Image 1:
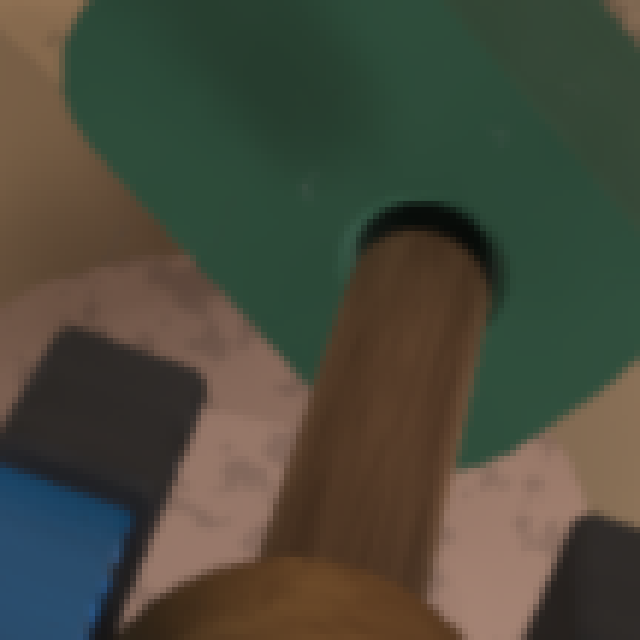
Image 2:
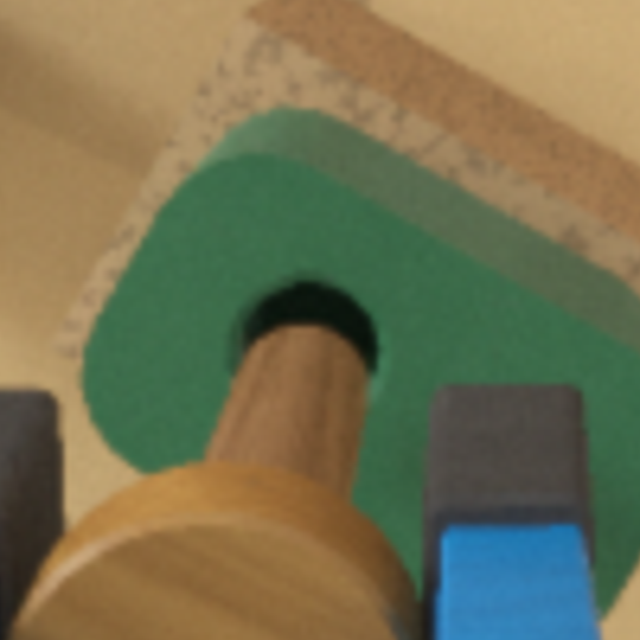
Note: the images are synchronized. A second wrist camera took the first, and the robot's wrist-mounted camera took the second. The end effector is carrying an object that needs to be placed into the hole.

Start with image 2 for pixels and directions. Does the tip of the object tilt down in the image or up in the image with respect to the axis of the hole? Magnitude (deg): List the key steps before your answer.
Tip at [302, 391]
30 mm back along its center line: [264, 522]
If it were straight, that would be at [262, 503]
The difference has a component of 19.3 px down in the image
At about 17.22 px/mm, that's 19.3 / 17.22 = 1.1 mm
Its rear end leans asin(1.1 / 30) = 2° that way, so its tip points up in the image
Final answer: Up, 2°
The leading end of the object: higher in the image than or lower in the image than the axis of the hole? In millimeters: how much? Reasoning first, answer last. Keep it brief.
Tip at [302, 391], hole at [308, 352]
Gap along the axis ≈ 6.4 mm
Pushed straight in, it lands at [309, 372]
Its miss has a component of 19.3 px down in the image
Scale that way ≈ 13.93 px/mm
Offset = 19.3 / 13.93 = 1.4 mm
Final answer: Lower, 1.4 mm
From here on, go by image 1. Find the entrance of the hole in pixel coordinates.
[422, 273]
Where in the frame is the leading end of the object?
[417, 297]
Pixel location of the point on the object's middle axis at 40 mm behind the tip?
[332, 612]
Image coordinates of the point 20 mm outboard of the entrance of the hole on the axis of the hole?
[383, 414]
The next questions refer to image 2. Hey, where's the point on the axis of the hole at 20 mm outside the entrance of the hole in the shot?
[285, 415]
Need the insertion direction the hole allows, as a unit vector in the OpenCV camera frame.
[-0.05, -0.07, 1.00]
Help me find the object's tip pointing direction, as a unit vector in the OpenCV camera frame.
[-0.06, -0.10, 0.99]
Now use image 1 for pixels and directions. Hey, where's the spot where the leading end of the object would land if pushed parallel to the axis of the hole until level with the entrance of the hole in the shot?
[429, 255]
